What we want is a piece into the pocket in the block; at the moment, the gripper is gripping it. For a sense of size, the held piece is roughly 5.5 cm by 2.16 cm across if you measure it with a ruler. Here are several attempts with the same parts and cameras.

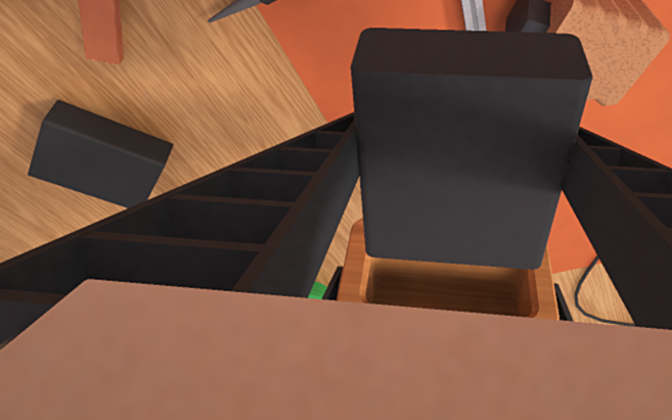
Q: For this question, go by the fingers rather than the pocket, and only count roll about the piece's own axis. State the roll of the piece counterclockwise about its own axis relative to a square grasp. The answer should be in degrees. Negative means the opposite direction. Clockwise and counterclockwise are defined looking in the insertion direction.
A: 0
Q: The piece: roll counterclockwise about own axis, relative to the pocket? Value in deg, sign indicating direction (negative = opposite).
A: 0
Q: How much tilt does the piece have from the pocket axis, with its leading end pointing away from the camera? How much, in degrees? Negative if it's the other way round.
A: 0
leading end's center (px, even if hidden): (452, 236)
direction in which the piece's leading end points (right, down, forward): [0.03, 0.77, 0.64]

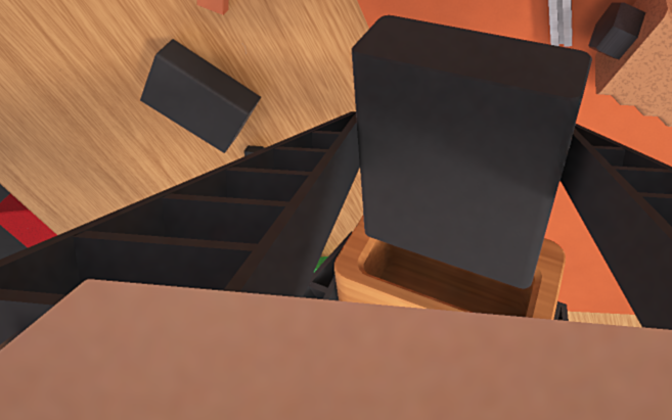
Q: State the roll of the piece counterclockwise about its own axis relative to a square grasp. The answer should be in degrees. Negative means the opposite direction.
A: -17
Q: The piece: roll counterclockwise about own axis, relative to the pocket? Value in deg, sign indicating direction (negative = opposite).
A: 0
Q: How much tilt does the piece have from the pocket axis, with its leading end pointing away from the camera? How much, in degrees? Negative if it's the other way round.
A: 0
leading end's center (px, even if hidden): (451, 236)
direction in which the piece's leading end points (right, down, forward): [0.02, 0.77, 0.64]

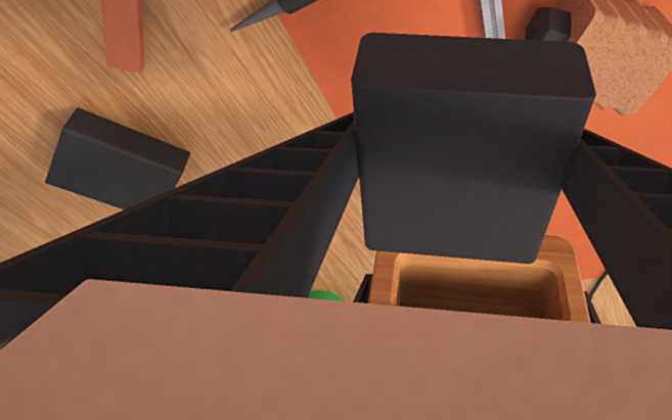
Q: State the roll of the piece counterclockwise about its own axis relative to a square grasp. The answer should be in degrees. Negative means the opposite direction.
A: 0
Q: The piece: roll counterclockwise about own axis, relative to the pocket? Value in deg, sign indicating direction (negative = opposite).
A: 0
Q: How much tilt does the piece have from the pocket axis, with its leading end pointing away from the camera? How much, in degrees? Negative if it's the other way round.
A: 7
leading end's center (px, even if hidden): (449, 229)
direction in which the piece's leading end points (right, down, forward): [0.02, 0.70, 0.72]

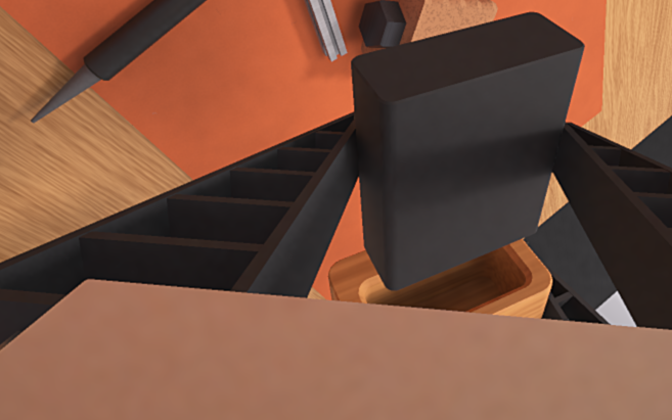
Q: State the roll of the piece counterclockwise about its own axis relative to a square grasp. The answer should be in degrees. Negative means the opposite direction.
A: 31
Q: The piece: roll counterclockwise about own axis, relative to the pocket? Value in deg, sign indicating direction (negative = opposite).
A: 0
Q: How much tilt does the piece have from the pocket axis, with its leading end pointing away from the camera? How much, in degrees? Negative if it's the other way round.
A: 0
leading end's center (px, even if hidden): (451, 236)
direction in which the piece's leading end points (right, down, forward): [0.02, 0.77, 0.64]
